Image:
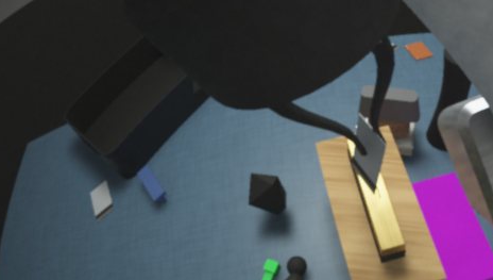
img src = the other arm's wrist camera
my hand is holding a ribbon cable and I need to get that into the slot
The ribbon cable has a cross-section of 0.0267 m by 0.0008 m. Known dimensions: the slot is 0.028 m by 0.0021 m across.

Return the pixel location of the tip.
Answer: (363, 179)
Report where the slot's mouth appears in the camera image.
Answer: (373, 180)
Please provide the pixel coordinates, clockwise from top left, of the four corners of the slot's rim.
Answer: (366, 164), (369, 163), (380, 197), (377, 198)
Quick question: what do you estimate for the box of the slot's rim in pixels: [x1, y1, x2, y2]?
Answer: [366, 163, 380, 198]
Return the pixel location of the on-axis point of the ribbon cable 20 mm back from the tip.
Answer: (366, 161)
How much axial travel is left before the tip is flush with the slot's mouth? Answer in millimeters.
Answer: 6 mm
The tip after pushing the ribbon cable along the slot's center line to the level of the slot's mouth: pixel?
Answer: (363, 184)
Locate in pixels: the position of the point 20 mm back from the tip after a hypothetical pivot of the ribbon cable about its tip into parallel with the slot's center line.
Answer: (361, 161)
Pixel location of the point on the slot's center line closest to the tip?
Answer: (373, 175)
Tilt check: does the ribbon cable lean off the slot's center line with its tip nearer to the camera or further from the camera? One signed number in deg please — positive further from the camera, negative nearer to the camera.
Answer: -1
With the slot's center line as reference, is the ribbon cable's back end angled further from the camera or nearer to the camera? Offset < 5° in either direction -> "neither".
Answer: neither
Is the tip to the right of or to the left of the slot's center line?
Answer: Left
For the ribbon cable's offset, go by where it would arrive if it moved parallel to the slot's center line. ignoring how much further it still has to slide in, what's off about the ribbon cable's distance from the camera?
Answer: it's too close
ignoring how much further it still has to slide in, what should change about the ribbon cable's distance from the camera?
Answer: make it farther
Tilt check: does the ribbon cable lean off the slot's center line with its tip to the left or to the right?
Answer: Left
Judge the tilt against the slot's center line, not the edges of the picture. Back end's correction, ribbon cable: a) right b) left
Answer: b
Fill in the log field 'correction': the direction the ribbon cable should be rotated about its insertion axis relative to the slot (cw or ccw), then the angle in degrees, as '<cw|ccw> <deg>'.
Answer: cw 18
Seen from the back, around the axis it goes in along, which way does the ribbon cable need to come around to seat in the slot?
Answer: Clockwise
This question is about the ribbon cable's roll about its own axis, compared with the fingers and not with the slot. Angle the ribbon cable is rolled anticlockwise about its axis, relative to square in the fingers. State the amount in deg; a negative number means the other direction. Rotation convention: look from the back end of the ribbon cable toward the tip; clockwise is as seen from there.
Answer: 19
